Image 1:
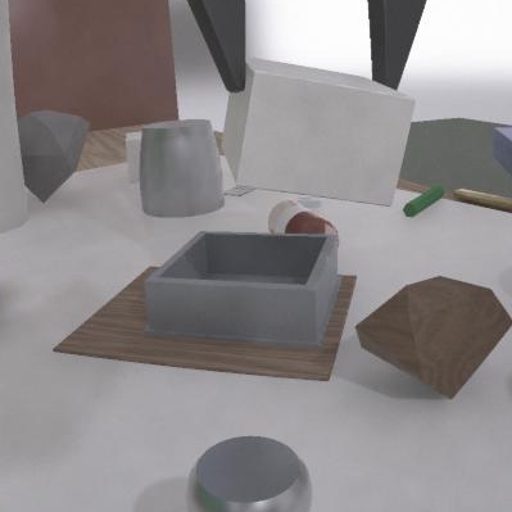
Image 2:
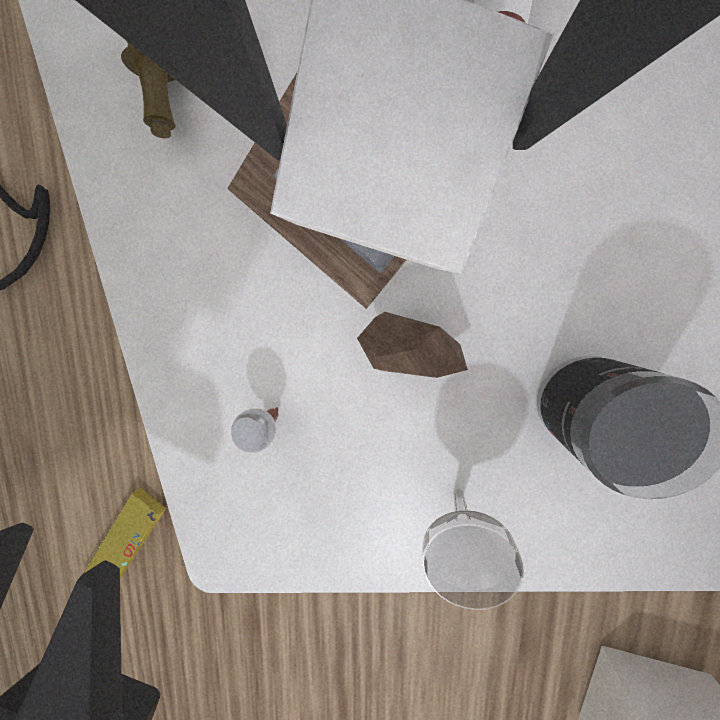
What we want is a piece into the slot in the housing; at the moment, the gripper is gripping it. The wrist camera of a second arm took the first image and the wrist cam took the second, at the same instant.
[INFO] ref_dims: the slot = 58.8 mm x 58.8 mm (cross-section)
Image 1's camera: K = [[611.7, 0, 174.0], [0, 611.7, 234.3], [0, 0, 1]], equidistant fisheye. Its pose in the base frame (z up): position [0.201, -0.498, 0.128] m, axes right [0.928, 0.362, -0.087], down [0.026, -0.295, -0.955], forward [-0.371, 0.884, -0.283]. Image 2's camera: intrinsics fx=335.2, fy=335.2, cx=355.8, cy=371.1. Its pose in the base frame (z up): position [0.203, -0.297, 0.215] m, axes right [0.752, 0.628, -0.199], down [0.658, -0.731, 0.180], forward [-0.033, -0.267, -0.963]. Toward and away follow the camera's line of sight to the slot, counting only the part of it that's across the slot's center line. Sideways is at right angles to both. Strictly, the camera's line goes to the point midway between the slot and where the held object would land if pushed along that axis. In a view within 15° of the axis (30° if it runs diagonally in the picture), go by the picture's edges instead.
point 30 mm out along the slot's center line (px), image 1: (245, 186)
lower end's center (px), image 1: (299, 174)
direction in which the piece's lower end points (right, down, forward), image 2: [0.02, -0.33, 0.94]
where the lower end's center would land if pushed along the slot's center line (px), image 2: (397, 198)
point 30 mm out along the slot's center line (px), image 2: (352, 123)
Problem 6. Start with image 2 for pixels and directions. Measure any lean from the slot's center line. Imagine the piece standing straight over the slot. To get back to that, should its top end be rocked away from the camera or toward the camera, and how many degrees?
Away from the camera, 12 degrees.
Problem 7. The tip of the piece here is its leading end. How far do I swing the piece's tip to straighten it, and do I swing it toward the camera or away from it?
12°, toward the camera
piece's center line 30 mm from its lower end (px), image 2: (397, 142)
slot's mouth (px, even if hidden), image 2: (366, 157)
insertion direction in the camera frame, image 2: [0.20, -0.18, 0.96]
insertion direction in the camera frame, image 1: [0.09, 0.96, 0.28]
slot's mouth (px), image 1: (248, 255)
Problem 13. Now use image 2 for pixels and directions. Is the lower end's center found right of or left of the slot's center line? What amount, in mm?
right, 7.7 mm
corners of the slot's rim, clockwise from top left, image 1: (158, 277), (205, 233), (327, 236), (305, 284)
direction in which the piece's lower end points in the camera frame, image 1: [-0.13, 0.92, 0.37]
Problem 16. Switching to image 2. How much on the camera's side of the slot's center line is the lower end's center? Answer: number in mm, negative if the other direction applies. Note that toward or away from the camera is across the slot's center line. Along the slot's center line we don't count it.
22.8
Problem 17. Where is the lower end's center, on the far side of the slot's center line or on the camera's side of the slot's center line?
camera's side
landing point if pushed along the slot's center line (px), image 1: (302, 261)
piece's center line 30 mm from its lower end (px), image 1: (313, 98)
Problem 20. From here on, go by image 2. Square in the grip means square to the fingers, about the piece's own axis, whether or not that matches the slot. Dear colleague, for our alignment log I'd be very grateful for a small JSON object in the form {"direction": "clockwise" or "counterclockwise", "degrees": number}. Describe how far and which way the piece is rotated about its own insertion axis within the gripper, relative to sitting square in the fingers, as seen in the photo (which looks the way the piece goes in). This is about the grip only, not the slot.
{"direction": "clockwise", "degrees": 18}
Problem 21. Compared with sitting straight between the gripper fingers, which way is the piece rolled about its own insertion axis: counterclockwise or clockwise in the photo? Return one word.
clockwise
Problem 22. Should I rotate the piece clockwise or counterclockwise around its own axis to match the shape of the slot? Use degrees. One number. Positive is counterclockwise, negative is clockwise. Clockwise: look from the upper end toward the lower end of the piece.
-22
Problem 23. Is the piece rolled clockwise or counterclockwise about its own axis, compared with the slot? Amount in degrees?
counterclockwise, 22 deg
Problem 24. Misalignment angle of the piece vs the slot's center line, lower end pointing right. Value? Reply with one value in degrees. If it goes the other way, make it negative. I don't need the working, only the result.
-6
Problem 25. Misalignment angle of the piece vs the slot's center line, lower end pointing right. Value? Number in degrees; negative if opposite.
-6
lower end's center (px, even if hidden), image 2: (389, 167)
